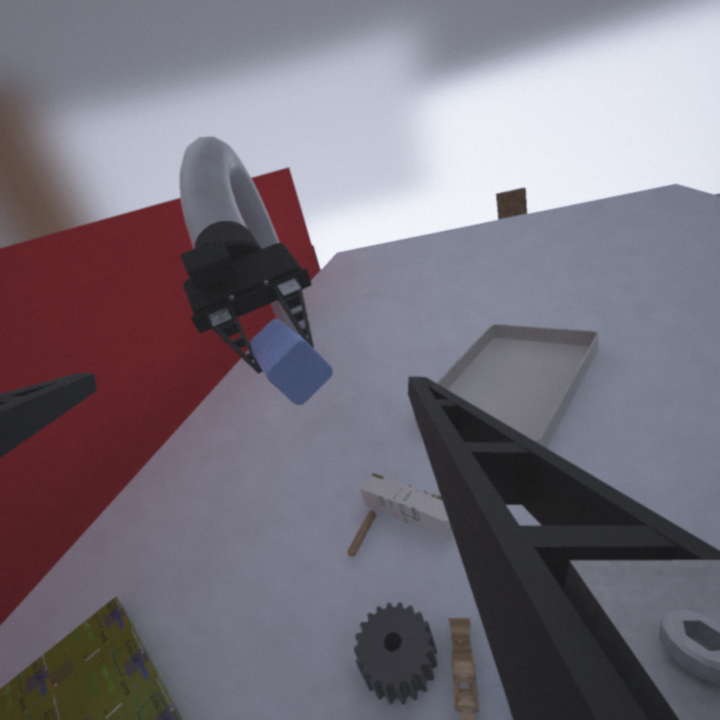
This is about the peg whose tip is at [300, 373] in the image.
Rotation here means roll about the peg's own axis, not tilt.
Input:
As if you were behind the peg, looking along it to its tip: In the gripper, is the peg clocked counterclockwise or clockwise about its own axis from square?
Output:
clockwise
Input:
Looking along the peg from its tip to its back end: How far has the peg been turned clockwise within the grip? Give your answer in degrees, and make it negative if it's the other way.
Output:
-20
